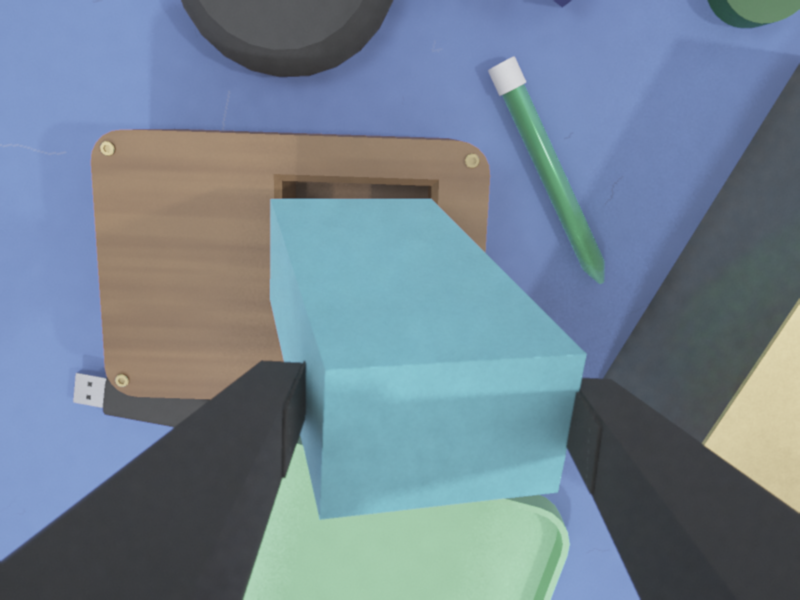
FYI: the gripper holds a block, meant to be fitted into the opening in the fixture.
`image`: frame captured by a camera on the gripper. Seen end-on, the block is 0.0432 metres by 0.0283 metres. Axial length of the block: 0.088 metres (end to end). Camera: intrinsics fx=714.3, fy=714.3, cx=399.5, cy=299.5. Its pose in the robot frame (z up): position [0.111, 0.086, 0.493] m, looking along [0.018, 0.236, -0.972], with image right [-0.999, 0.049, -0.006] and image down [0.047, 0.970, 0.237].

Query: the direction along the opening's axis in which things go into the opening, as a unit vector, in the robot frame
[0.00, 0.00, -1.00]
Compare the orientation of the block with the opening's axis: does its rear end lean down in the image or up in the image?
Down
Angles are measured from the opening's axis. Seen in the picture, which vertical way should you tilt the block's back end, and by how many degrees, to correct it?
Up, 11°
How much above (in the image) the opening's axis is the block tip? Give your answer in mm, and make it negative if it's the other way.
-2
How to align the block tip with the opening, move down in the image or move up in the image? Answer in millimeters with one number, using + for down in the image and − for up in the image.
-2
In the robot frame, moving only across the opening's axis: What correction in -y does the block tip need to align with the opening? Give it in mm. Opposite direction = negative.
2
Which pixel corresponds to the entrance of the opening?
(355, 233)
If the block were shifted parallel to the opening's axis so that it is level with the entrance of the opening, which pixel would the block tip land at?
(355, 239)
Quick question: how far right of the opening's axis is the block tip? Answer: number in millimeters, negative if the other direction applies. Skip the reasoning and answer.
0
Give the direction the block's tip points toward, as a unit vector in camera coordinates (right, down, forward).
[-0.25, -0.41, 0.88]
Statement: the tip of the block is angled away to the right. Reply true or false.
false
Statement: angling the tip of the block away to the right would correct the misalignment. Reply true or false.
true
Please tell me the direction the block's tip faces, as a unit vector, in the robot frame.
[0.25, -0.21, -0.95]
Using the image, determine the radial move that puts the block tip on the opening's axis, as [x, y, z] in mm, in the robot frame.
[-0.2, -1.7, 0.0]
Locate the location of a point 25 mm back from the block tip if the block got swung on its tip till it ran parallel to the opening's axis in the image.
(342, 266)
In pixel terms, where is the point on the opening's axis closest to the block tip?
(351, 243)
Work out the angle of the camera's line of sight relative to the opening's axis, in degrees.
9
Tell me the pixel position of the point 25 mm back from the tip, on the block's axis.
(370, 285)
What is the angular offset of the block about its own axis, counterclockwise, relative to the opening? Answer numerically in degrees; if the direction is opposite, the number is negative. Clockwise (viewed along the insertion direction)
-1
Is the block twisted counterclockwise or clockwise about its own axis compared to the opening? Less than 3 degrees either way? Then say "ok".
ok
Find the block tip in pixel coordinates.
(350, 249)
